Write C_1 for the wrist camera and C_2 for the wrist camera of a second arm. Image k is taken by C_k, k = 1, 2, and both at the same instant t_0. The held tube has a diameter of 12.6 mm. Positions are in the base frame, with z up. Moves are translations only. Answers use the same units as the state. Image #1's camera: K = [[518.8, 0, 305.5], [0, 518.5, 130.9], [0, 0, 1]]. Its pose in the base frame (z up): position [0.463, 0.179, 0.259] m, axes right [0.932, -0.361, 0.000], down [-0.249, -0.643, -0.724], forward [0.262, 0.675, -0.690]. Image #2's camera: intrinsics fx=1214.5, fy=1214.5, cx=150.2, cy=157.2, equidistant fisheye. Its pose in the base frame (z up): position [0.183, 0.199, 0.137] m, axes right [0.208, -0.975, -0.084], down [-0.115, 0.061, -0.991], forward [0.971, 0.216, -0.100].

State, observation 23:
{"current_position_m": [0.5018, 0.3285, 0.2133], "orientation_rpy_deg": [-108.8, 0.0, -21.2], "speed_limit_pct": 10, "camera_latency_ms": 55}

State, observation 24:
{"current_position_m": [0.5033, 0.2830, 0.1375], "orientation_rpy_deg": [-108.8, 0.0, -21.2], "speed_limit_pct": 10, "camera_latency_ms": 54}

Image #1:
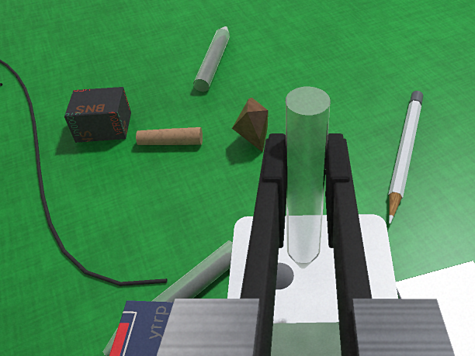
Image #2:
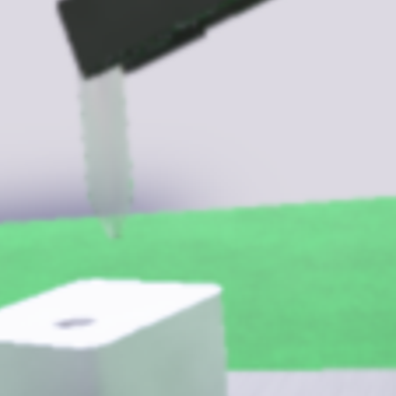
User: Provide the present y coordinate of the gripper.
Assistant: 0.2830 m
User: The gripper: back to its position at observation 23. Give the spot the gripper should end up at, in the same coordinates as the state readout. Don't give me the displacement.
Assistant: [0.5018, 0.3285, 0.2133]
